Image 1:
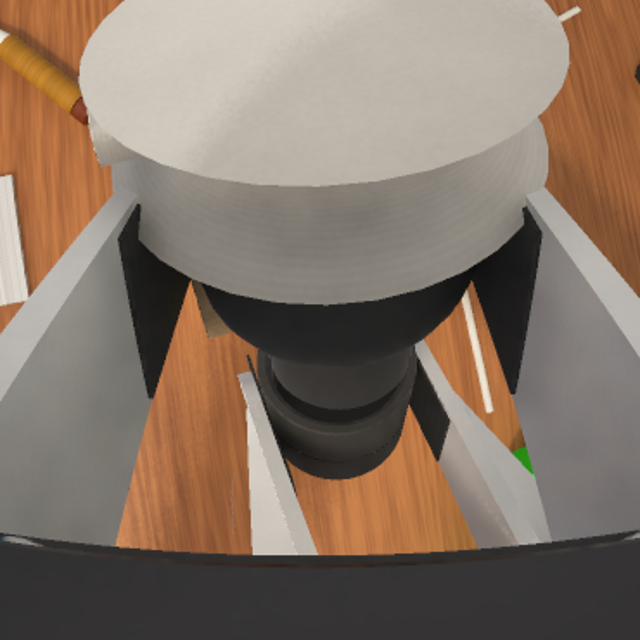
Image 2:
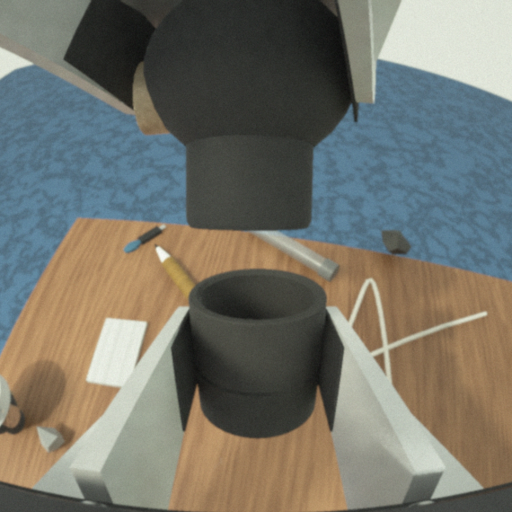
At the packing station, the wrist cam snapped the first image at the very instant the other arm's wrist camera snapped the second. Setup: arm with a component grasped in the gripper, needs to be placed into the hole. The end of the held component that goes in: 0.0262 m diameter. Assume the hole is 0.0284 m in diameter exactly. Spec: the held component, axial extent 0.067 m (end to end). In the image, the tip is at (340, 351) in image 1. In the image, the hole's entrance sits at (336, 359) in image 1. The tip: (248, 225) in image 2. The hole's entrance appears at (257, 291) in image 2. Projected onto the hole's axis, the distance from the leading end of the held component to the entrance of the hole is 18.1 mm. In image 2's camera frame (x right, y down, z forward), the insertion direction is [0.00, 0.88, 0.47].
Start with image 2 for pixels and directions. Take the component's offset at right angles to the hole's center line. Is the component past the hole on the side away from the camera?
No
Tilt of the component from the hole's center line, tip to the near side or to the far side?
Near side
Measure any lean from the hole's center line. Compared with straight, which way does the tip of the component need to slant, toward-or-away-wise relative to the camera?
Away from the camera
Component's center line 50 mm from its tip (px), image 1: (328, 133)
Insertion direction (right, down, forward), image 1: [0.02, 0.63, 0.78]
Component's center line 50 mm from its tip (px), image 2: (252, 9)
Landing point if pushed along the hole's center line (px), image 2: (249, 303)
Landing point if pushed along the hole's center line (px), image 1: (339, 390)
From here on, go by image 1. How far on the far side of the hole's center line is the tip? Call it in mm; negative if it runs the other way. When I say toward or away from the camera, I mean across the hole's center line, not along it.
-7
